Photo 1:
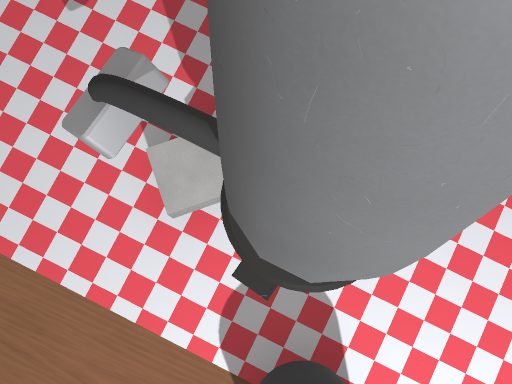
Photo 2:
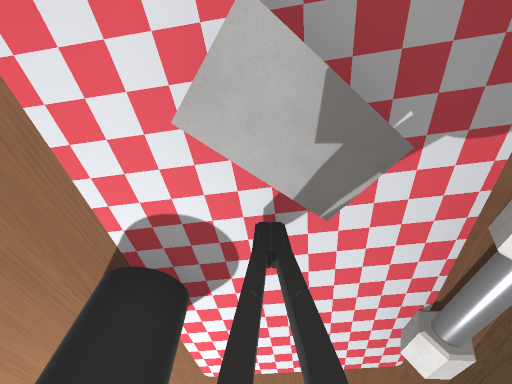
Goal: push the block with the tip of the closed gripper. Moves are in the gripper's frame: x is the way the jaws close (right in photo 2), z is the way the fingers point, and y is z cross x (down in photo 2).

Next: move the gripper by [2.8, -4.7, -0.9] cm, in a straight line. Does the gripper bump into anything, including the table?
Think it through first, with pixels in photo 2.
Path of the gripper's tip: [269, 230] to [329, 175]
Height above the table: 0.9 cm to 1.7 cm
After 2.7 cm, a finger hits the block at [319, 215].
Answer: Yes.

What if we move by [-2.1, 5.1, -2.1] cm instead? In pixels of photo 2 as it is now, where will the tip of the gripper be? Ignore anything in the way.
[237, 305]

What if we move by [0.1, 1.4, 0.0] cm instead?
[270, 246]

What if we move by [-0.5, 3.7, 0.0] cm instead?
[260, 268]
